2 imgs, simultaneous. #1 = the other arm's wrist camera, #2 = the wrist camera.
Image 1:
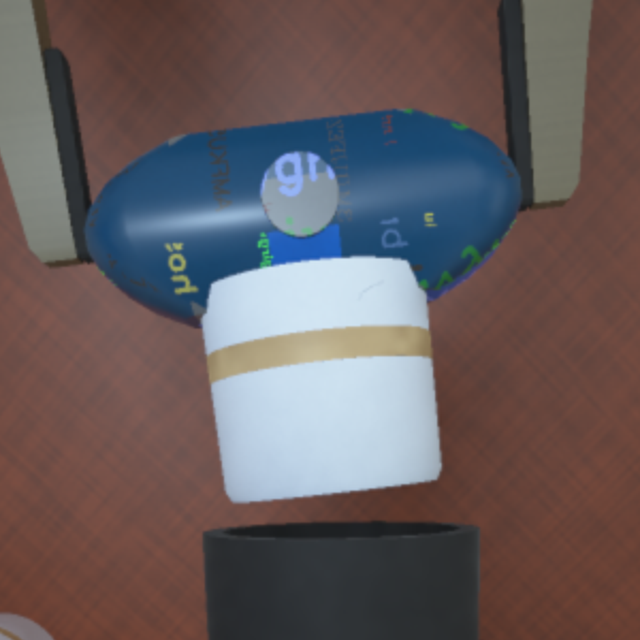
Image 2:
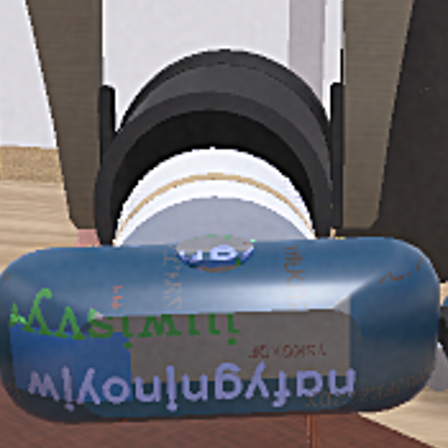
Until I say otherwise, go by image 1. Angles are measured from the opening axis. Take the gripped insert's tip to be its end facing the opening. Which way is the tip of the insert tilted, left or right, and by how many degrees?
Right, 5 degrees
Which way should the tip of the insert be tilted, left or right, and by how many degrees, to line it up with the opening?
Left, 5 degrees
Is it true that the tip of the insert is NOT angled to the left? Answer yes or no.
yes
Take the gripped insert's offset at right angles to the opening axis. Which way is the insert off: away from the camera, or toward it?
away
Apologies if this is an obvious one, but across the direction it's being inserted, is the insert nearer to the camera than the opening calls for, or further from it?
further
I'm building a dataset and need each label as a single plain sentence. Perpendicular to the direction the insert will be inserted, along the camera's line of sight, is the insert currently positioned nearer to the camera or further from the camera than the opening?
It is positioned further from the camera.
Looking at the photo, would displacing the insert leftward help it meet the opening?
No
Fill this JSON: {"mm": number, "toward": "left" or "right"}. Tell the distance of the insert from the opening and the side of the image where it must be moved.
{"mm": 0.8, "toward": "right"}
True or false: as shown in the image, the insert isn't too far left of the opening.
False
